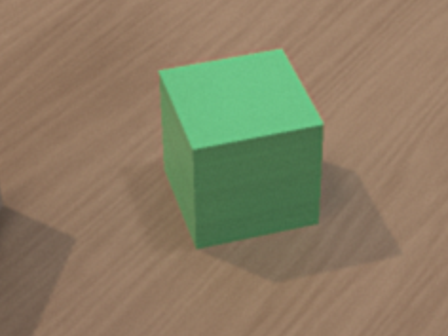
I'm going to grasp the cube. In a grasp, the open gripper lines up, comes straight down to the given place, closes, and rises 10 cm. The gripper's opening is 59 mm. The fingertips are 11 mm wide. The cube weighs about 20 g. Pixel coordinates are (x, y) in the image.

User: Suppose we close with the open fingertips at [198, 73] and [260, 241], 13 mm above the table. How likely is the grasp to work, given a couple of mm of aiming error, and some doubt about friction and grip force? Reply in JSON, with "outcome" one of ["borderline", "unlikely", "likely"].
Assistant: {"outcome": "likely"}
